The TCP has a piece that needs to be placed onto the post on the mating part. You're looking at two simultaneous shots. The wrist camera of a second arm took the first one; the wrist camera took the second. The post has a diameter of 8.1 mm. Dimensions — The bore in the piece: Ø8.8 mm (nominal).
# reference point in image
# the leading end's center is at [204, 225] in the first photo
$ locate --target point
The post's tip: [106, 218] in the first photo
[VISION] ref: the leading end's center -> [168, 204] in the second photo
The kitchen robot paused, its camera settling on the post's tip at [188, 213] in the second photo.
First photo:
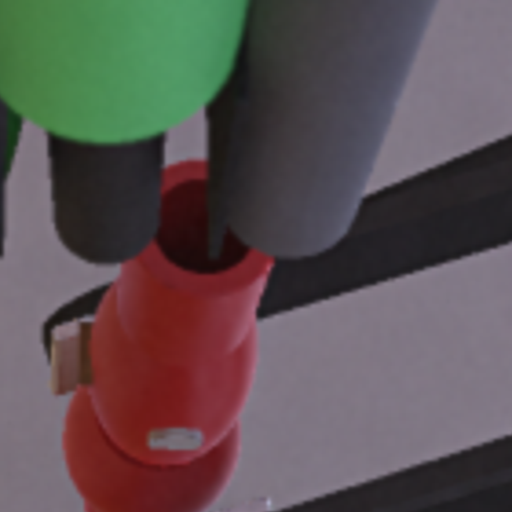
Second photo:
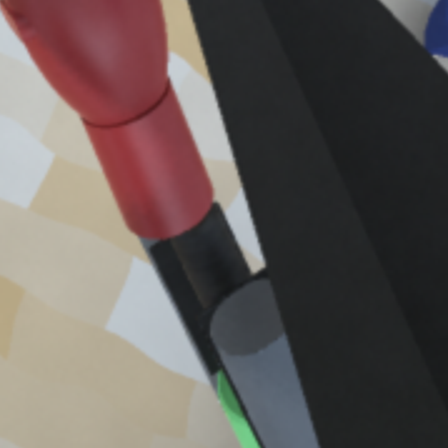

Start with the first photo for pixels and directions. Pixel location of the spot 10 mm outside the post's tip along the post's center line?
[106, 262]

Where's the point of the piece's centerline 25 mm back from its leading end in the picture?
[178, 331]

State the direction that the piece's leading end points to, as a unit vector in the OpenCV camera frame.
[0.05, -0.37, -0.93]

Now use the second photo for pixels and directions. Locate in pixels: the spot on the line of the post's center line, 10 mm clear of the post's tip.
[162, 159]

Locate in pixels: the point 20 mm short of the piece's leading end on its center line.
[116, 77]

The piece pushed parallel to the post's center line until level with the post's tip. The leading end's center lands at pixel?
[196, 261]

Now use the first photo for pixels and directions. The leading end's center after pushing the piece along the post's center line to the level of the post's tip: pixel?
[211, 179]

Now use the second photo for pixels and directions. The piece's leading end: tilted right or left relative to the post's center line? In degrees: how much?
3° left

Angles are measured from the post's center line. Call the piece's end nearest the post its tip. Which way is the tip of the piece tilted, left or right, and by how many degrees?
Left, 3 degrees

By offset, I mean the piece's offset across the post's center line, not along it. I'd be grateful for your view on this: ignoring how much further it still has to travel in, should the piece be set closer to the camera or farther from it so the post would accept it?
farther

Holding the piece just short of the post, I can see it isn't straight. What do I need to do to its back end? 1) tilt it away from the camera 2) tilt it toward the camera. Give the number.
2

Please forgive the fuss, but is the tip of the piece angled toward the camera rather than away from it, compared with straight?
Yes

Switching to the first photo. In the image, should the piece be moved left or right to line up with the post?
Left

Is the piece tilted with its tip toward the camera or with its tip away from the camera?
It's tilted 4° with its tip away from the camera.
